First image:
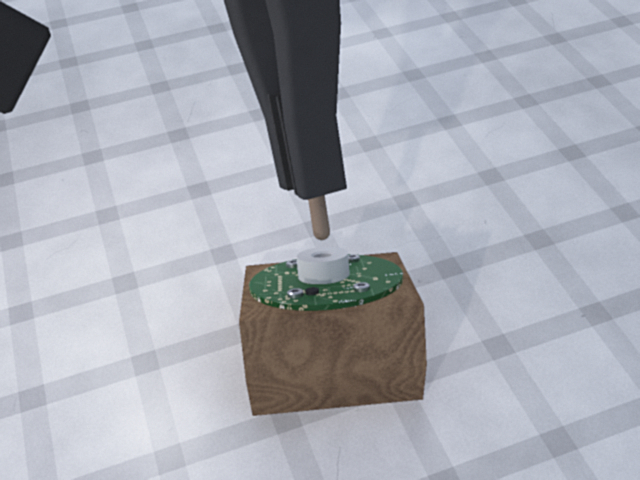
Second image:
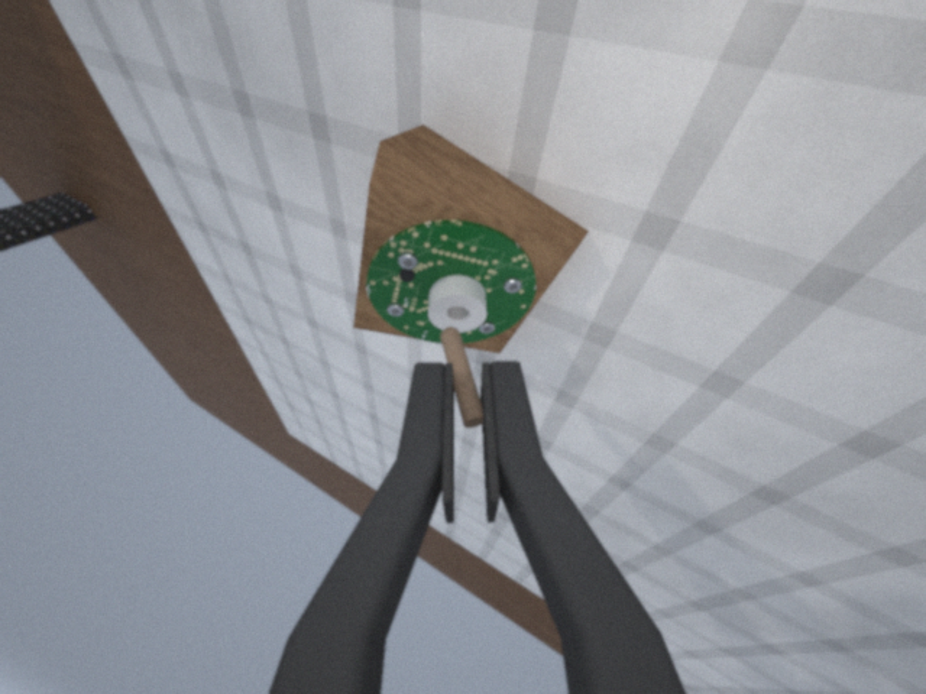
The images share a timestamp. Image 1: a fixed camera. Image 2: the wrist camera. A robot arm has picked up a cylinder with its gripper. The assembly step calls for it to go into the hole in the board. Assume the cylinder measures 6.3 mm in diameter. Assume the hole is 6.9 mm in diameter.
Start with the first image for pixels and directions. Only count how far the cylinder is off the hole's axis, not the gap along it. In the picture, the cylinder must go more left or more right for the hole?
More left
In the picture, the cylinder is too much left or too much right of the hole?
Too much right
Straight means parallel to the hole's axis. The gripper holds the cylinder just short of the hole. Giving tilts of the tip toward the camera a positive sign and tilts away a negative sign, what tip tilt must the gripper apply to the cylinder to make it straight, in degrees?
-13°
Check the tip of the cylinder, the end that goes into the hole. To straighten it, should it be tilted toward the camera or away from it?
Away from it
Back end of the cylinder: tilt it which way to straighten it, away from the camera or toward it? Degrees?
Toward the camera, 13°
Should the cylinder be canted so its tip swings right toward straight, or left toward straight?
Left
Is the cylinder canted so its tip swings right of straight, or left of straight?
Right
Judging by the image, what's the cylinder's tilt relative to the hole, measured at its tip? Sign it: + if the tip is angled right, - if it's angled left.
4°
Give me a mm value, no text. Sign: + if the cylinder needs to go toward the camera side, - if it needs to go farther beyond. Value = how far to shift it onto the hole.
-2.8
